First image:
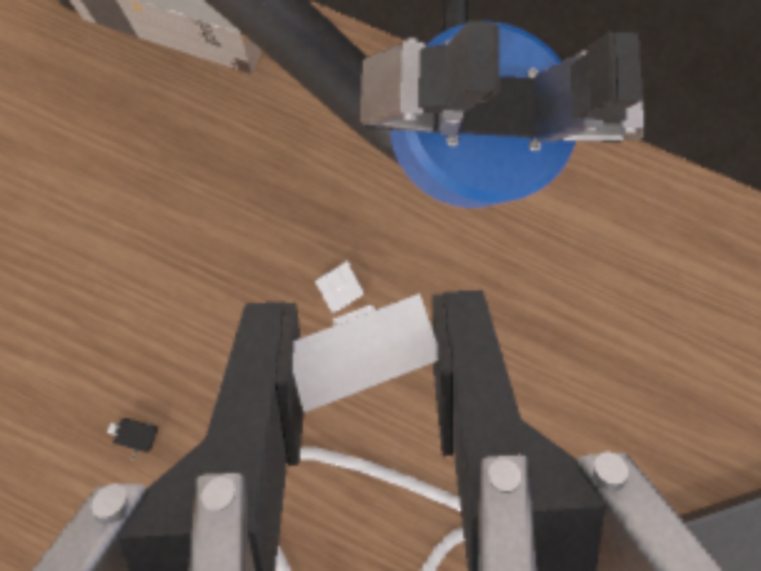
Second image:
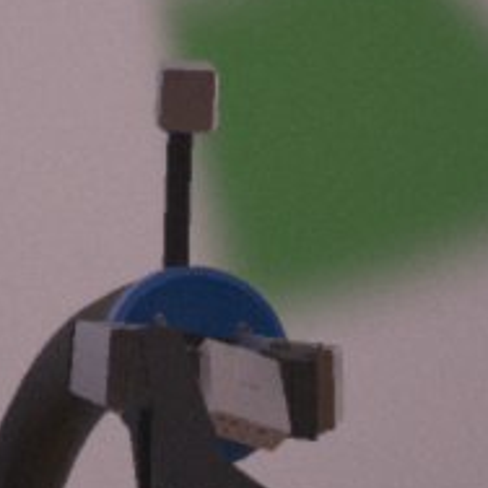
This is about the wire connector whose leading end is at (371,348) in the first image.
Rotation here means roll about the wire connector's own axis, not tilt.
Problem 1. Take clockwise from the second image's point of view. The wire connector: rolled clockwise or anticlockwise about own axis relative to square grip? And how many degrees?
16° clockwise
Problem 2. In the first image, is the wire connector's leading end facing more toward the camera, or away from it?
away
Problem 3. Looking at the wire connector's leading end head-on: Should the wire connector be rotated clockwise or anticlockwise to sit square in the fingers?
anticlockwise
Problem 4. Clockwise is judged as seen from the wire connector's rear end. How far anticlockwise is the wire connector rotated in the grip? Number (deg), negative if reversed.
16
